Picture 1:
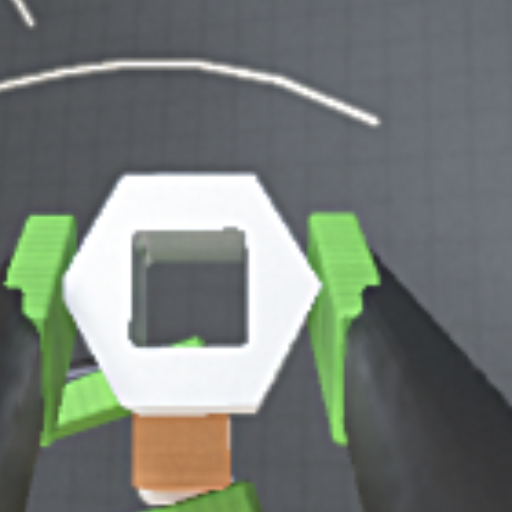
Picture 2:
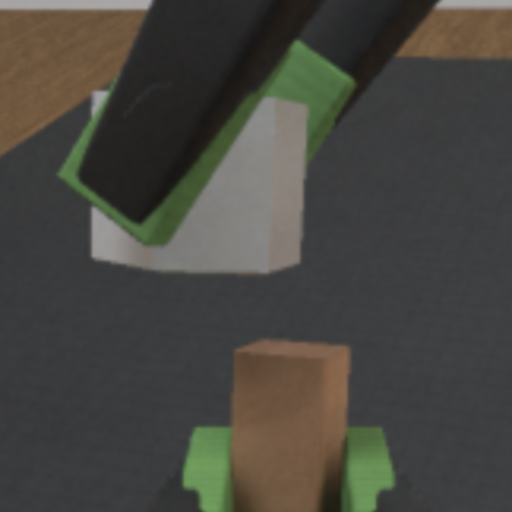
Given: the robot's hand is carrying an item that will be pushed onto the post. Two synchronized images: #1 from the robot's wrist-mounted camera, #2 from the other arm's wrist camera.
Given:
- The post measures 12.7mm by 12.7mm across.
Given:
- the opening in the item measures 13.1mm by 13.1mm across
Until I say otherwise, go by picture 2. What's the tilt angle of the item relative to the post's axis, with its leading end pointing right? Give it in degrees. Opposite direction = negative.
0
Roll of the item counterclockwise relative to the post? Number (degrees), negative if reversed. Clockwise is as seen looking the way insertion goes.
0
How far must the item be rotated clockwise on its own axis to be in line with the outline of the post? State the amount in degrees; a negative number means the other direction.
0
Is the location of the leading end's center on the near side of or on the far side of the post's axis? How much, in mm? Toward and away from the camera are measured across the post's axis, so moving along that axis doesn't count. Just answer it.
6.9 mm to the far side
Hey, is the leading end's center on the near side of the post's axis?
No
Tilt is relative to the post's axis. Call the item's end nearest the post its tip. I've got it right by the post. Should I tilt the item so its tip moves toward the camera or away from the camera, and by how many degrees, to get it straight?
Tip toward the camera, 3°
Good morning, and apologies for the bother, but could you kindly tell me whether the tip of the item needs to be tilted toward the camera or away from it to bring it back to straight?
Toward
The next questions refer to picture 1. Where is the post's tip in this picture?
[181, 438]
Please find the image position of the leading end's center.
[197, 312]
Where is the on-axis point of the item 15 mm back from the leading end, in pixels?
[191, 296]
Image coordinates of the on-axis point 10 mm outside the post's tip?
[180, 434]
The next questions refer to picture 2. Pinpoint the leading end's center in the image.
[197, 262]
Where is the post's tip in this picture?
[293, 348]
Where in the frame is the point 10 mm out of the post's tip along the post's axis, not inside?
[296, 274]
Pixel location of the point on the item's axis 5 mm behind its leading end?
[198, 226]
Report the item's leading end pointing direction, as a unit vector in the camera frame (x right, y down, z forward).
[-0.05, 0.98, 0.20]
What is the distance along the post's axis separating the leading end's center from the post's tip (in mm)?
10.6
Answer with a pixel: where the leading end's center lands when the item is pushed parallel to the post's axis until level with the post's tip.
[195, 338]
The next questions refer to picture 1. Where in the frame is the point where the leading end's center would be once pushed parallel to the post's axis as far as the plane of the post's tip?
[196, 324]
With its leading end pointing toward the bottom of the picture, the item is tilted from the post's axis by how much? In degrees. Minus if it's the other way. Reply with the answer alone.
-1
